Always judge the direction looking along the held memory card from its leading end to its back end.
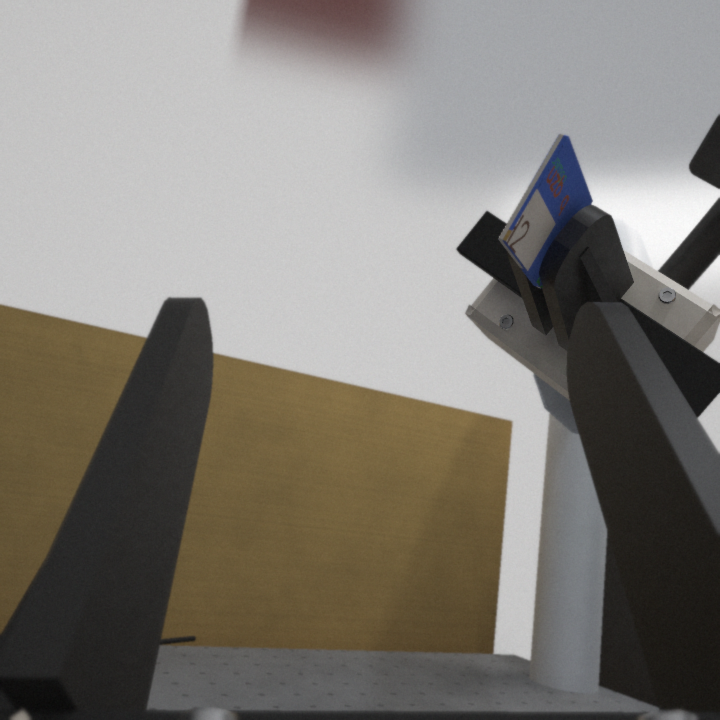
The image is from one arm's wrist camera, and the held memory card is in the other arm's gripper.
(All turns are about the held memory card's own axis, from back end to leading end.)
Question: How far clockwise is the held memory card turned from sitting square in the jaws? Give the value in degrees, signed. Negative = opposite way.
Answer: -9
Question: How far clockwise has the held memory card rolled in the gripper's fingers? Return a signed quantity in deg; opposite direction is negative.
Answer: -9
